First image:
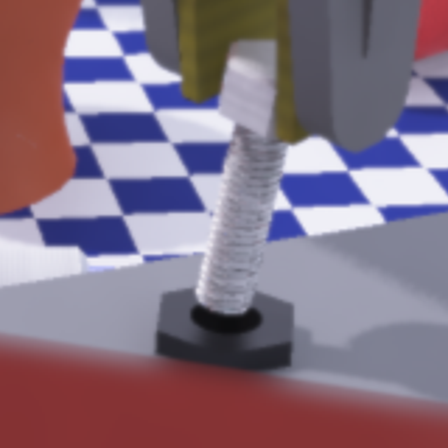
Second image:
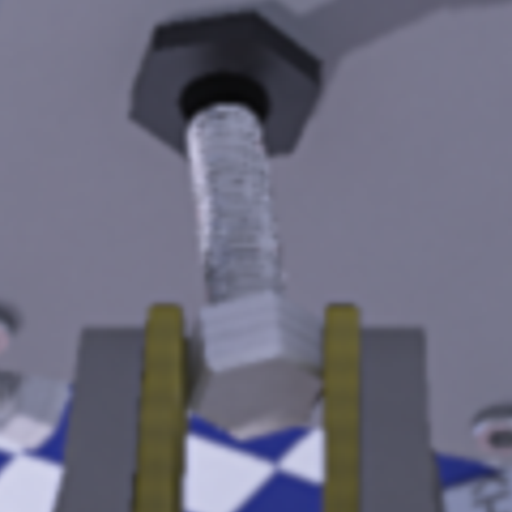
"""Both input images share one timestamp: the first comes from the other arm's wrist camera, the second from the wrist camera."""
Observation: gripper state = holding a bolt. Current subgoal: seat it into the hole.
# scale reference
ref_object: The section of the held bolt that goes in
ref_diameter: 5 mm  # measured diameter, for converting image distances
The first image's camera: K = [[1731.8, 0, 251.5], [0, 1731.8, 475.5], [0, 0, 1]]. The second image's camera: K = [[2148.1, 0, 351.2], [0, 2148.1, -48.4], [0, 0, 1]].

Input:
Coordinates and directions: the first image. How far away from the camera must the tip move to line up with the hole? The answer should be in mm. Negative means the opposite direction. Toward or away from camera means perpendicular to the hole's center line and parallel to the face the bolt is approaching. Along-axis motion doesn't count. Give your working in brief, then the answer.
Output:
The first image: tip at (223, 299), hole at (226, 316)
The second image: tip at (224, 130), hole at (224, 104)
Let g be the gap along the axis, d the offset away from the first image's camera, and s the offset to the right in the first image
s ≈ -0.4 mm
In the first image it looks 1.5 mm out along the axis: 0.88 g + 0.47 d = 1.5
In the second image it looks 1.8 mm out along the axis: 0.73 g - 0.47 d - 0.5 s = 1.8
Solving: g = 1.9 mm, d = -0.4 mm
Final answer: 0.4

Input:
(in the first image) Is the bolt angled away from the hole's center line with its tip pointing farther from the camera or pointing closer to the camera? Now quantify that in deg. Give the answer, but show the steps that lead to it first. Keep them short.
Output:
If it were straight, the bolt would be seen about 62° from end-on
It's seen about 59° from end-on
Its rear end leans 62 - 59 = 3° closer to the camera, so its tip points farther from the camera
Final answer: 3° farther

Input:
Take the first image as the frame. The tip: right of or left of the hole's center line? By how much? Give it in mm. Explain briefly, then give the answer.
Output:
Tip at (223, 299), hole at (226, 316)
Gap along the axis ≈ 1.9 mm
Pushed straight in, it lands at (221, 318)
Its miss has a component of 4.3 px left
Scale that way ≈ 11.4 px/mm
Offset = 4.3 / 11.4 = 0.4 mm
Final answer: 0.4 mm left

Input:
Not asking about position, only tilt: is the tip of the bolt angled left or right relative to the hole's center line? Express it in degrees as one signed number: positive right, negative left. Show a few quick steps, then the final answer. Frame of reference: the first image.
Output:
Tip at (223, 299)
20 mm back along its center line: (271, 90)
If it were straight, that would be at (241, 79)
The difference has a component of 31.6 px right
At about 12.45 px/mm, that's 31.6 / 12.45 = 2.5 mm
Its rear end leans asin(2.5 / 20) = 7° that way, so its tip points left
Final answer: -7
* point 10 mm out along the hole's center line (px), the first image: (234, 212)
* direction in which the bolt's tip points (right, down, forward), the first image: [-0.20, 0.78, 0.60]
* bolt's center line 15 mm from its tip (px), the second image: (246, 300)
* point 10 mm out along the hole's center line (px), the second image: (218, 216)
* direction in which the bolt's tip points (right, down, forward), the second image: [-0.14, -0.64, 0.75]
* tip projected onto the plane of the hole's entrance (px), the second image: (225, 110)
